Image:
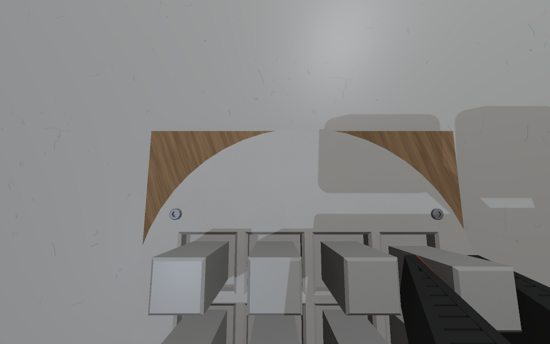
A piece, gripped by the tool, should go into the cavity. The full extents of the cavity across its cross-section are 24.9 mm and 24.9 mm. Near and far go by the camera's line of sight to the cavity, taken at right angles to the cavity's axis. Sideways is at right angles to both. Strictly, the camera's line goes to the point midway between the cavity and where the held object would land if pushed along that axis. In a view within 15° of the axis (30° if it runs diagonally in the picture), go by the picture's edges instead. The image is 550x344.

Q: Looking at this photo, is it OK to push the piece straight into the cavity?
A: Yes. It's lined up and straight, so push it straight in.
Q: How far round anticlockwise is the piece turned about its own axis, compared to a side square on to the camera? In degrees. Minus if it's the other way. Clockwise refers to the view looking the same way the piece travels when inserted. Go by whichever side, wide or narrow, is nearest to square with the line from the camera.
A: 22.7
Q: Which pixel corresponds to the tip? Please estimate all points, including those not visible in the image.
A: [408, 265]
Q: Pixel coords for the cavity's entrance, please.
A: [411, 263]
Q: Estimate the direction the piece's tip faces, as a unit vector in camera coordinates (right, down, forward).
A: [0.00, 0.15, 0.99]
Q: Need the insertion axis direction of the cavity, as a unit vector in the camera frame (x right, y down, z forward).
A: [0.00, 0.15, 0.99]
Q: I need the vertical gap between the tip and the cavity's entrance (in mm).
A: 1.1
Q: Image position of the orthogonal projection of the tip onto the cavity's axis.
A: [412, 263]
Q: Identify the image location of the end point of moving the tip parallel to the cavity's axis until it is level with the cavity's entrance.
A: [406, 265]
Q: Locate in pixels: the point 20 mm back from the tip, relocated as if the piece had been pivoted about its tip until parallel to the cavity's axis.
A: [437, 277]
